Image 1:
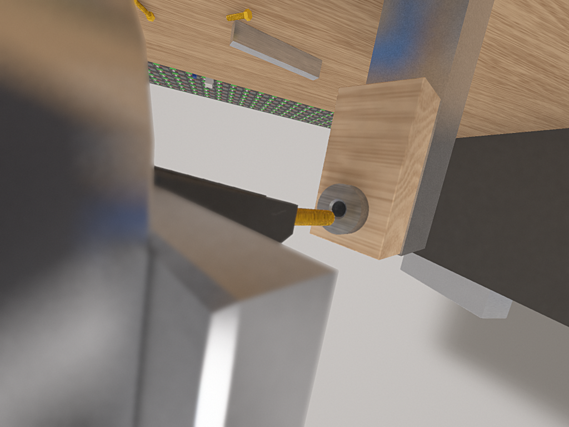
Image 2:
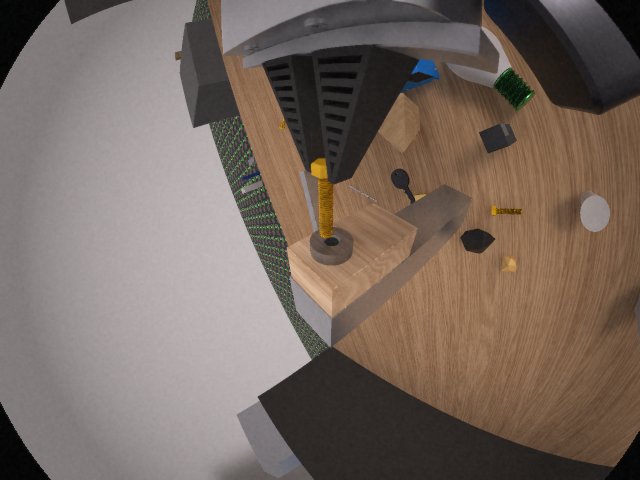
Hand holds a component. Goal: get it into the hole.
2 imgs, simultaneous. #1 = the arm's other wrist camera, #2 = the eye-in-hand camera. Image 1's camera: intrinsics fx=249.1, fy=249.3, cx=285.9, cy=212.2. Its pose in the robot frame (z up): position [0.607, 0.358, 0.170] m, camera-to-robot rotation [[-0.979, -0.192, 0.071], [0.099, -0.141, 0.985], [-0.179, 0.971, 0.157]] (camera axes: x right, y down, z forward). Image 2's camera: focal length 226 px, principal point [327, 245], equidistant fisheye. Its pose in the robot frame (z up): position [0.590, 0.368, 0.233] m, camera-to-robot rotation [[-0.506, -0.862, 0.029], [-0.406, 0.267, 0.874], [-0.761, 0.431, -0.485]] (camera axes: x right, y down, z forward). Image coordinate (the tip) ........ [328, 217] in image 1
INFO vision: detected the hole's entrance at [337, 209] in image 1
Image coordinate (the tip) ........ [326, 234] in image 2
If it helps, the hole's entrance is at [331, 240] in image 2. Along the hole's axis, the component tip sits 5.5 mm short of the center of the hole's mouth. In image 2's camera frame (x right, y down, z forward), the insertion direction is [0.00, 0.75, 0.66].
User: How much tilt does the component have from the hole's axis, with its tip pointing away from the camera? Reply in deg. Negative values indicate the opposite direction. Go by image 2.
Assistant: -2
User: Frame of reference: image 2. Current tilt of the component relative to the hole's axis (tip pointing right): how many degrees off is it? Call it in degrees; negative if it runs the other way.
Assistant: 0
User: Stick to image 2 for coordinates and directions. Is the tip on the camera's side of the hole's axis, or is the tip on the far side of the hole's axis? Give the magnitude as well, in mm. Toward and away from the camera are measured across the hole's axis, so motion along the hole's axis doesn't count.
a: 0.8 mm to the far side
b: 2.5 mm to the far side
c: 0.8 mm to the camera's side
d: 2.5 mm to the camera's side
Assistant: d
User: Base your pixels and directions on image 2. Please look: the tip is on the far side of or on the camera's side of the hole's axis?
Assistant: Camera's side
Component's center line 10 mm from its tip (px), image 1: [312, 217]
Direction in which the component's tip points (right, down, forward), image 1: [0.70, 0.04, 0.71]
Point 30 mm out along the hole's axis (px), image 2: [332, 180]
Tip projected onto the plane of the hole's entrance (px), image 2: [326, 243]
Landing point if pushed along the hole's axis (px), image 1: [336, 217]
